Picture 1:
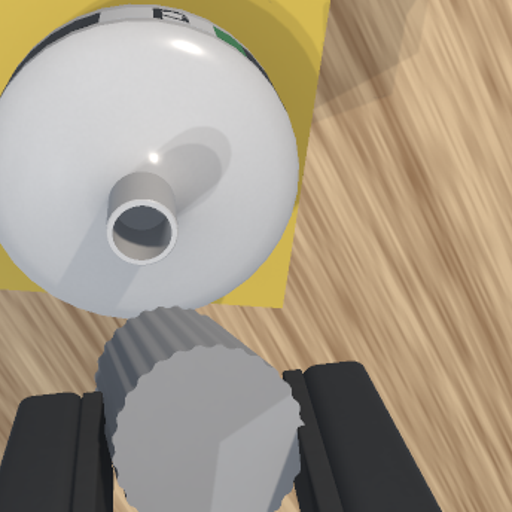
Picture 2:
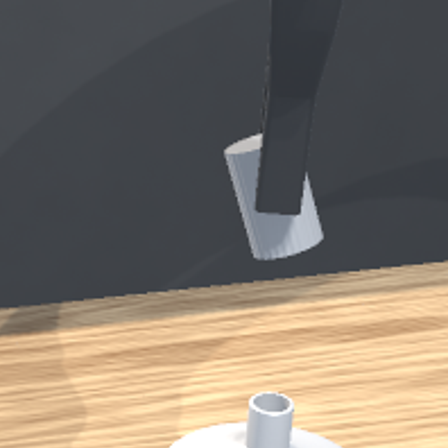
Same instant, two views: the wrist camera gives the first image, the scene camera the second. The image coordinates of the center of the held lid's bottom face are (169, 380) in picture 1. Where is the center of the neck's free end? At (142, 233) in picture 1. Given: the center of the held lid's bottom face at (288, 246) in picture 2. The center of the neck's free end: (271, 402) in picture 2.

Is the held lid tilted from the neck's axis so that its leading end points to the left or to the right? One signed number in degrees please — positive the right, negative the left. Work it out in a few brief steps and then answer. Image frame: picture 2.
Leading end at (288, 246)
20 mm back along its center line: (265, 164)
If it were straight, that would be at (296, 164)
The difference has a component of 31.2 px to the left
At about 4.45 px/mm, that's 31.2 / 4.45 = 7.0 mm
Its tail end leans asin(7.0 / 20) = 20° that way, so its leading end points to the right
Final answer: 20
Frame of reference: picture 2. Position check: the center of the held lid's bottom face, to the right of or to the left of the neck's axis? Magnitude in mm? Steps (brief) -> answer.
Leading end at (288, 246), neck at (271, 402)
Gap along the axis ≈ 40.8 mm
Pushed straight on, it lands at (271, 397)
Its miss has a component of 0.7 px to the left
Scale that way ≈ 4.08 px/mm
Offset = 0.7 / 4.08 = 0.2 mm
Final answer: 0.2 mm left
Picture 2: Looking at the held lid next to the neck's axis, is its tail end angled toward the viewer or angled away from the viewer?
away
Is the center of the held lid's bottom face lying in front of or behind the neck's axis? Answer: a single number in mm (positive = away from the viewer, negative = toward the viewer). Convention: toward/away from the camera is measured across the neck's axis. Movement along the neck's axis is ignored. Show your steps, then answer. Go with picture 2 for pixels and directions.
Picture 2: leading end at (288, 246), neck at (271, 402)
Picture 1: leading end at (169, 380), neck at (142, 233)
Let g be the gap along the axis, d the offset away from picture 2's camera, and s the offset to the right in picture 2
s ≈ -0.2 mm
In picture 2 it looks 36.6 mm out along the axis: 0.86 g + 0.5 d = 36.6
In picture 1 it looks 2.8 mm across the axis (right is positive): 1.0 d + 0.04 s = 2.8
Solving: g = 40.9 mm, d = 2.8 mm
Final answer: 2.8
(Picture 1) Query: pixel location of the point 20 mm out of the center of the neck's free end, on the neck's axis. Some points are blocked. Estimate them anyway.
(142, 295)
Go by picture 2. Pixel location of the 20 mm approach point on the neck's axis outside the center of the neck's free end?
(279, 330)
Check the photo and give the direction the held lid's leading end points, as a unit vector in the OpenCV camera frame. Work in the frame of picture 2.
[0.31, 0.89, 0.33]
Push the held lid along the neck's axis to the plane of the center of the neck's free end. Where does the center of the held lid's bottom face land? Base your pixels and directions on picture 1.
(160, 231)
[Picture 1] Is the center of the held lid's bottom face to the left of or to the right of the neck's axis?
right
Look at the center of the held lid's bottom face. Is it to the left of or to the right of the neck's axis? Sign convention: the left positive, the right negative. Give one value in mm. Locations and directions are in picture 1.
-2.8
